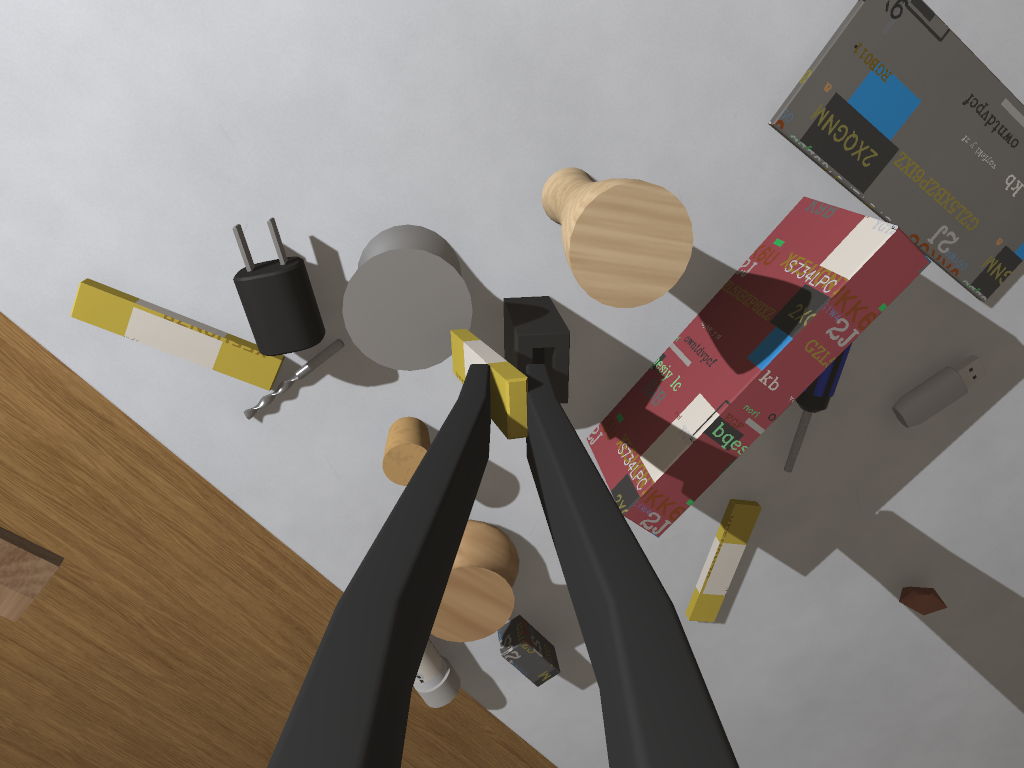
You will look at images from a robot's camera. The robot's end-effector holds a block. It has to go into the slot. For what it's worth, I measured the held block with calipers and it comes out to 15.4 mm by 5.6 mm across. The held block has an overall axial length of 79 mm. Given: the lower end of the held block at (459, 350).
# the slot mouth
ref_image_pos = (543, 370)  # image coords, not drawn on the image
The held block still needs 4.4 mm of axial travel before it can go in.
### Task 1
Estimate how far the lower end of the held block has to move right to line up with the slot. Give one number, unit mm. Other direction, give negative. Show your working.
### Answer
Tip at (459, 350), slot at (543, 370)
Gap along the axis ≈ 4.4 mm
Pushed straight in, it lands at (458, 345)
Its miss has a component of 74.7 px left
Scale that way ≈ 2.7 px/mm
Offset = 74.7 / 2.7 = 27.7 mm
=> +27.7

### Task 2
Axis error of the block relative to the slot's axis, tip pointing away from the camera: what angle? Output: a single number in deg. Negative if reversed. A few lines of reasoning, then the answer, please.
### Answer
Tip at (459, 350)
50 mm back along its center line: (491, 382)
If it were straight, that would be at (468, 415)
The difference has a component of 22.8 px closer to the camera
At about 3.11 px/mm, that's 22.8 / 3.11 = 7.3 mm
Its rear end leans asin(7.3 / 50) = 8° that way, so its tip points farther from the camera
=> +8

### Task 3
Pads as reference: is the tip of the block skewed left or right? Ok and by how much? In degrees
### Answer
15 deg left

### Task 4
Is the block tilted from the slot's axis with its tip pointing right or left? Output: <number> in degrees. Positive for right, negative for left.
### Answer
-10

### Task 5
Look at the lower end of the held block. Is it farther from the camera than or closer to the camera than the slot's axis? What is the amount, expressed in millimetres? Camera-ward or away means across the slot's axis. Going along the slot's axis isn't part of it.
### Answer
19.2 mm closer

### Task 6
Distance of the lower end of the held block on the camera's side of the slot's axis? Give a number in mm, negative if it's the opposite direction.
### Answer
+19.2

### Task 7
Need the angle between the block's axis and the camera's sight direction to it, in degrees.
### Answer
15

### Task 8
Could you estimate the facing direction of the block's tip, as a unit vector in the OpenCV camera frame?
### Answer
[-0.26, -0.23, 0.94]

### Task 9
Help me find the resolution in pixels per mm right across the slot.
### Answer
2.7
